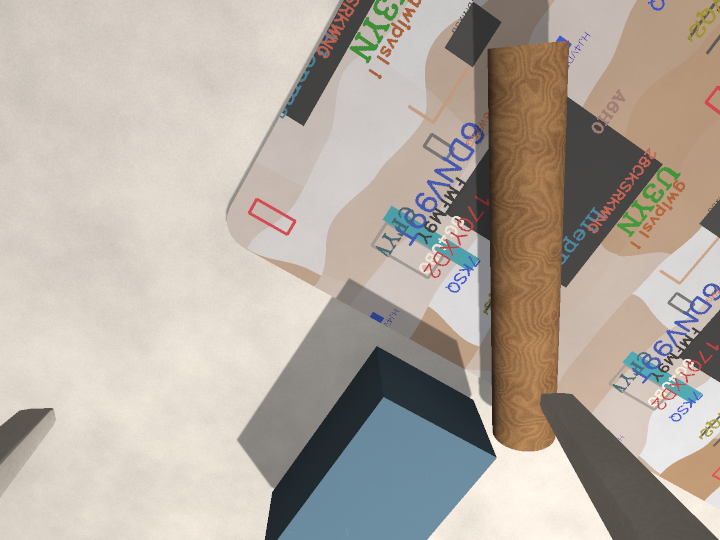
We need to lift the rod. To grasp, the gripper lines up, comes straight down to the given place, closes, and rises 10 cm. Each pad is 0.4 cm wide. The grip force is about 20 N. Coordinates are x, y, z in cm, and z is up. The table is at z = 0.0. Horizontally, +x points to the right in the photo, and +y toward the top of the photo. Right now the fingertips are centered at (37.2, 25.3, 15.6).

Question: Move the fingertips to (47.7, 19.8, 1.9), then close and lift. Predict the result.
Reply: It's held firmly, and lifts cleanly.

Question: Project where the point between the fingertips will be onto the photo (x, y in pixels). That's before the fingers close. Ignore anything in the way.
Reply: (537, 337)

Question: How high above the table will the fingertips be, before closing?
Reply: 1.9 cm
